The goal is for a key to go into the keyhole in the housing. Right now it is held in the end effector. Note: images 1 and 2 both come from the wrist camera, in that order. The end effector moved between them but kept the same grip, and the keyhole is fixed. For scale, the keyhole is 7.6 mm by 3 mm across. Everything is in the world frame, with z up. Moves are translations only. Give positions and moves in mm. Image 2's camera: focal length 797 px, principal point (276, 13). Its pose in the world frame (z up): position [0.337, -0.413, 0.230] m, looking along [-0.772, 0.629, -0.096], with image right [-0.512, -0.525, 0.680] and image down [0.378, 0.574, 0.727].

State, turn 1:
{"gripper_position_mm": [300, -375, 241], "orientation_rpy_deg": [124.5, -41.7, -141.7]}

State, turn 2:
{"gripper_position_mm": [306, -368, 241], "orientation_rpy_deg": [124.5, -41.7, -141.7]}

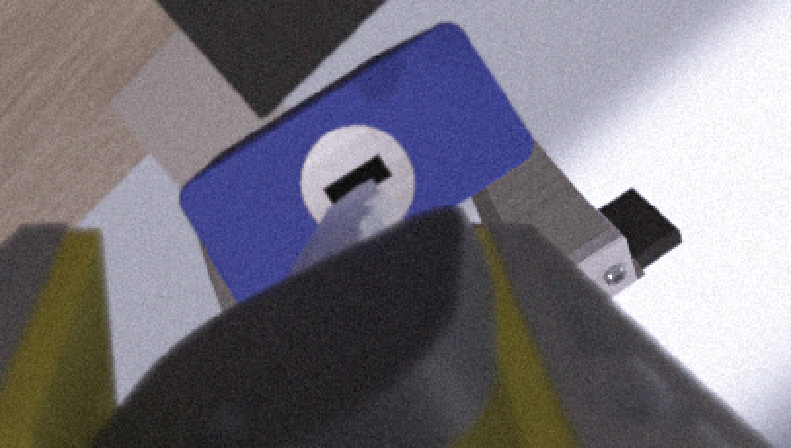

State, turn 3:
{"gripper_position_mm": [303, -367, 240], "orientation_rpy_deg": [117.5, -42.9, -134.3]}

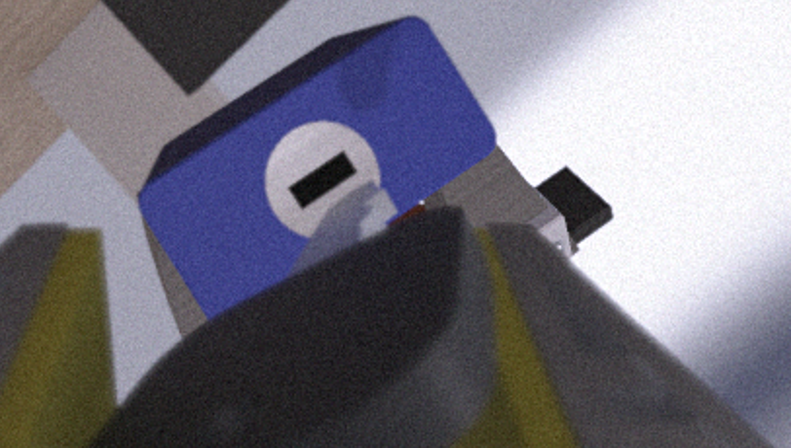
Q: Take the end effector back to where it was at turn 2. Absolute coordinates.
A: [306, -368, 241]
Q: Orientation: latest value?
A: [117.5, -42.9, -134.3]
